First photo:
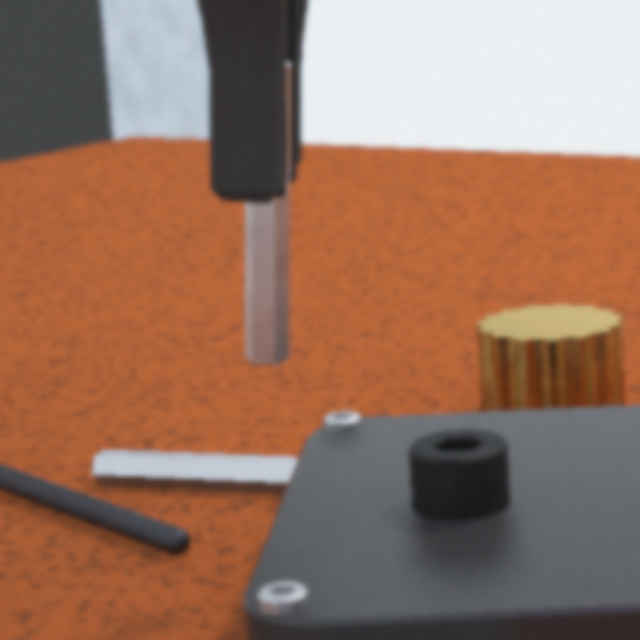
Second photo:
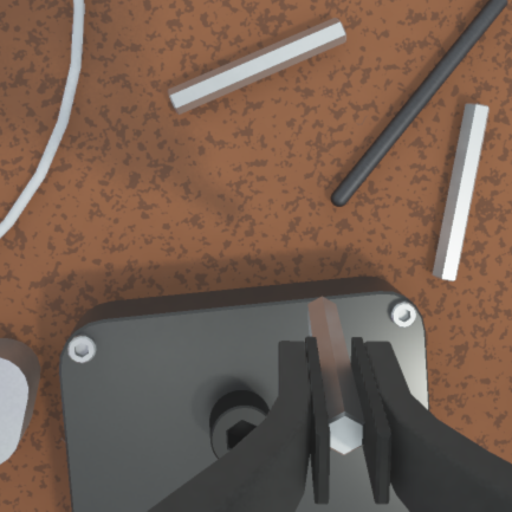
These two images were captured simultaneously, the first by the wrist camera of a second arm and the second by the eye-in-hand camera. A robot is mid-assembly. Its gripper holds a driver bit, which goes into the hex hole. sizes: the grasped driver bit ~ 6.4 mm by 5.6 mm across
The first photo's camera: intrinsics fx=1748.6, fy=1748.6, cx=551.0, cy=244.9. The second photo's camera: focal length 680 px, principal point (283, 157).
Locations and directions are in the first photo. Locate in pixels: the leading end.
(267, 359)
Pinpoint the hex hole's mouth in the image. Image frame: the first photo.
(458, 443)
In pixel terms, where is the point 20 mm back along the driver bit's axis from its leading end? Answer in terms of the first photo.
(267, 228)
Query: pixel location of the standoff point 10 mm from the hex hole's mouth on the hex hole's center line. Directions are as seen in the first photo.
(454, 373)
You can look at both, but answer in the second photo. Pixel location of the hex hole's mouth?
(243, 438)
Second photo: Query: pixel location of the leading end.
(321, 310)
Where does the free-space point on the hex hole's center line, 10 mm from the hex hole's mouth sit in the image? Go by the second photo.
(246, 461)
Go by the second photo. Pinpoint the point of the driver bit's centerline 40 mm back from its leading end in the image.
(341, 418)
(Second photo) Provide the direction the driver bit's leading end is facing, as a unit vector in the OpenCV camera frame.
[-0.01, -0.15, 0.99]
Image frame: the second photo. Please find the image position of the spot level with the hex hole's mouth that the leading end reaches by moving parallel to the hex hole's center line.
(314, 299)
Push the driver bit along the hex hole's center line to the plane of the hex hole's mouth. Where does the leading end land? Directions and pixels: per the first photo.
(271, 416)
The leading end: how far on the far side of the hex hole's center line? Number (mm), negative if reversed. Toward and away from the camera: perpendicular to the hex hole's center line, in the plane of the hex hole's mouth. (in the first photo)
19.9
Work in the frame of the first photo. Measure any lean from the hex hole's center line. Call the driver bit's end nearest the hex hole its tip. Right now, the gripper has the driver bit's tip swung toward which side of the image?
Left
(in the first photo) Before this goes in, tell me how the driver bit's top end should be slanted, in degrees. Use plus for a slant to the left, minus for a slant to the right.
+4.5°
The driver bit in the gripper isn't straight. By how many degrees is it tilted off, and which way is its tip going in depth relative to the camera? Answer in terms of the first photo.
7.7°, tip away from the camera
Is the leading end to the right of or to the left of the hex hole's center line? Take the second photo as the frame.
right
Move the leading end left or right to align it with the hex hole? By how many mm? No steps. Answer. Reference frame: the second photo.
left, 23.5 mm
